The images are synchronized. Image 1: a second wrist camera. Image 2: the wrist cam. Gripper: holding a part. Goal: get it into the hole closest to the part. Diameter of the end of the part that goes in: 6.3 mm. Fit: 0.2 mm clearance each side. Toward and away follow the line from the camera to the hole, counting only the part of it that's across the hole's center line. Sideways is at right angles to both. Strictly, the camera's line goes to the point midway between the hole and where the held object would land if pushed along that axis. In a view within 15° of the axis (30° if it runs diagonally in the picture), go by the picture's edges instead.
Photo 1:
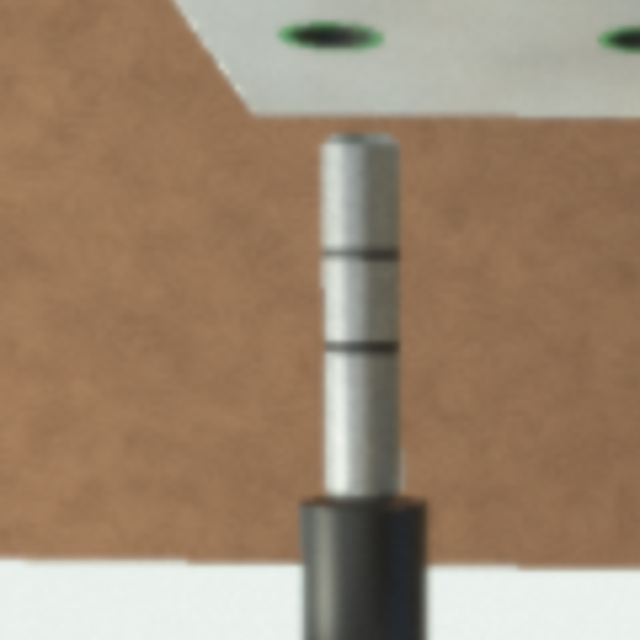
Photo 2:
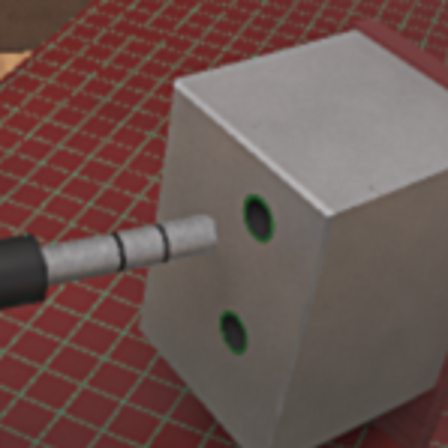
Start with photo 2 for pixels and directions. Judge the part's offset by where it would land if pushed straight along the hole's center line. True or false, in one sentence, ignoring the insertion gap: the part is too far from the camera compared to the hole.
True, it is too far from the camera.
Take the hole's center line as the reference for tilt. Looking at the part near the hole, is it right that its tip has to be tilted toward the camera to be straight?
No
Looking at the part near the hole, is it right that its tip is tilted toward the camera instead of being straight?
Yes
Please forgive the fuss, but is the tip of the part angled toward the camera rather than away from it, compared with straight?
Yes
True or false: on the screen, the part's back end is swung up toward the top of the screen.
True
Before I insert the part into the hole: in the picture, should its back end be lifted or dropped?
Dropped
